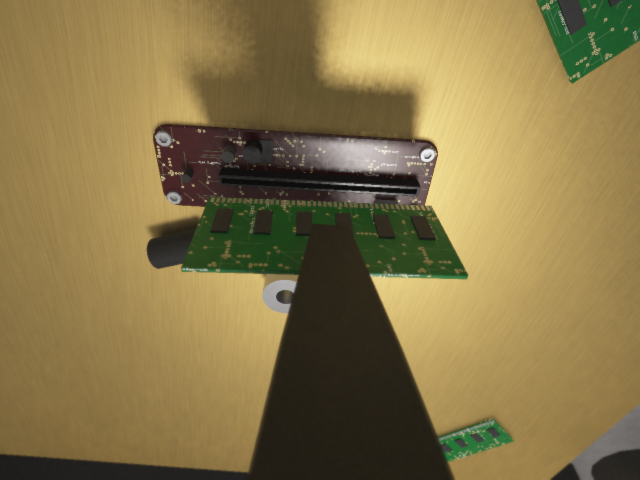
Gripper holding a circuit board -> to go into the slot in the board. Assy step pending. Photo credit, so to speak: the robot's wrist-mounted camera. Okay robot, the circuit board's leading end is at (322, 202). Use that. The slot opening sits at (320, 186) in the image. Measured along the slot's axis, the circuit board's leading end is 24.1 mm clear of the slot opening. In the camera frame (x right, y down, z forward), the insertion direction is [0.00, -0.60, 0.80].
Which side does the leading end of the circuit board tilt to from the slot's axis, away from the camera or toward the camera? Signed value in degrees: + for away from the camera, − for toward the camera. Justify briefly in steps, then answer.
Leading end at (322, 202)
10 mm back along its center line: (323, 216)
If it were straight, that would be at (322, 217)
The difference has a component of 0.8 px toward the camera
At about 2.29 px/mm, that's 0.8 / 2.29 = 0.3 mm
Its back end leans asin(0.3 / 10) = 2° that way, so its leading end points away from the camera
So: +2

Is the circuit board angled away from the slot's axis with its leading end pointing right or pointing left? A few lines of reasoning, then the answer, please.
Leading end at (322, 202)
10 mm back along its center line: (323, 216)
If it were straight, that would be at (322, 217)
The difference has a component of 0.9 px right
At about 2.74 px/mm, that's 0.9 / 2.74 = 0.3 mm
Its back end leans asin(0.3 / 10) = 2° that way, so its leading end points left
So: left

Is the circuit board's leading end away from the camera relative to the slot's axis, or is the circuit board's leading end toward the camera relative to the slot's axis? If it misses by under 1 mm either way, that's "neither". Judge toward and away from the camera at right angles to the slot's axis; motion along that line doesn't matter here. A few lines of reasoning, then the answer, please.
Leading end at (322, 202), slot at (320, 186)
Gap along the axis ≈ 24.1 mm
Pushed straight in, it lands at (321, 173)
Its miss has a component of 12.5 px toward the camera
Scale that way ≈ 2.03 px/mm
Offset = 12.5 / 2.03 = 6.2 mm
So: toward

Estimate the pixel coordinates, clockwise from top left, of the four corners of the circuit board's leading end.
(214, 196), (426, 205), (425, 208), (214, 200)

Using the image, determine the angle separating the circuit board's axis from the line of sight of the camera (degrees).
30°

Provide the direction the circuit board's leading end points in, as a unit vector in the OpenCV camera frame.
[-0.04, -0.57, 0.82]
